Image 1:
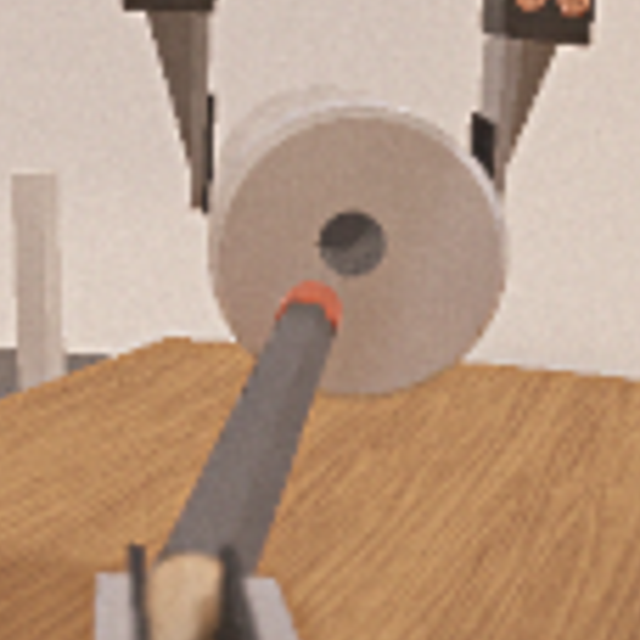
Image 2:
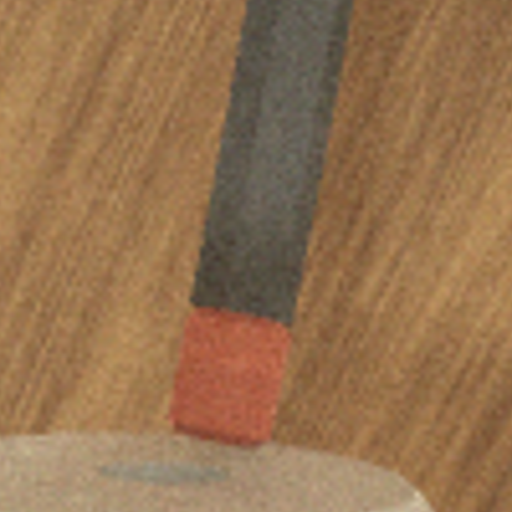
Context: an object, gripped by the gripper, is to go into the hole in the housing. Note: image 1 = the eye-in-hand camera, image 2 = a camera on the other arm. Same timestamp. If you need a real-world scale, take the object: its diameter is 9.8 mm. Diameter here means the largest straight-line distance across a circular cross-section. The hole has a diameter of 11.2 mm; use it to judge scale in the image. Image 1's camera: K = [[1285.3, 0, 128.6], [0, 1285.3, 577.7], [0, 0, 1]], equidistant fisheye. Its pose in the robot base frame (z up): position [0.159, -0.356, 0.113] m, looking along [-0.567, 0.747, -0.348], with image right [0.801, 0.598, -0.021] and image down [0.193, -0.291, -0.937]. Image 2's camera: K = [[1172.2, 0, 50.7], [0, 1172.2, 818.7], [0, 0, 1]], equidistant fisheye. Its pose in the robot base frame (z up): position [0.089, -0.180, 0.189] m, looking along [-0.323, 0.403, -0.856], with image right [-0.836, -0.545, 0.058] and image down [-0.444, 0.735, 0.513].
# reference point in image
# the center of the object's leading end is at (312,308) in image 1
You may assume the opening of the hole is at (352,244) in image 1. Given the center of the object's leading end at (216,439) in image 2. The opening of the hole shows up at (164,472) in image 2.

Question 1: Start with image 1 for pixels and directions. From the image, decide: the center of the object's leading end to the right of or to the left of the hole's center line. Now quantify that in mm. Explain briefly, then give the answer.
Leading end at (312,308), hole at (352,244)
Gap along the axis ≈ 1.4 mm
Pushed straight in, it lands at (312,306)
Its miss has a component of 37.6 px to the left
Scale that way ≈ 6.08 px/mm
Offset = 37.6 / 6.08 = 6.2 mm
=> Left, 6.2 mm
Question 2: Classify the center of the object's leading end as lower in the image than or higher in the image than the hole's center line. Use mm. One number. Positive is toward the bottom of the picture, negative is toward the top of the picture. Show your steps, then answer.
Leading end at (312,308), hole at (352,244)
Gap along the axis ≈ 1.4 mm
Pushed straight in, it lands at (312,306)
Its miss has a component of 63.7 px toward the bottom of the picture
Scale that way ≈ 5.95 px/mm
Offset = 63.7 / 5.95 = 10.7 mm
=> +10.7
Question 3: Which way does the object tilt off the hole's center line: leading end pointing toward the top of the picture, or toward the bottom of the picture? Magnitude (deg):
Up, 2°
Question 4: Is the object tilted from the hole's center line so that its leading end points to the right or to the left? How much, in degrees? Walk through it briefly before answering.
Leading end at (312,308)
50 mm back along its center line: (271,408)
If it were straight, that would be at (339,396)
The difference has a component of 67.3 px to the left
At about 7.84 px/mm, that's 67.3 / 7.84 = 8.6 mm
Its back end leans asin(8.6 / 50) = 10° that way, so its leading end points to the right
=> Right, 10°
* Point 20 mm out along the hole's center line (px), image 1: (366,268)
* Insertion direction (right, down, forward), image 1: [0.07, -0.42, 0.91]
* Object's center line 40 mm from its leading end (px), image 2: (294,35)
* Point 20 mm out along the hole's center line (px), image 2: (169,237)
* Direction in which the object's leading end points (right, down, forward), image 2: [-0.17, 0.90, 0.40]
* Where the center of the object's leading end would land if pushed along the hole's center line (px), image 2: (215,454)
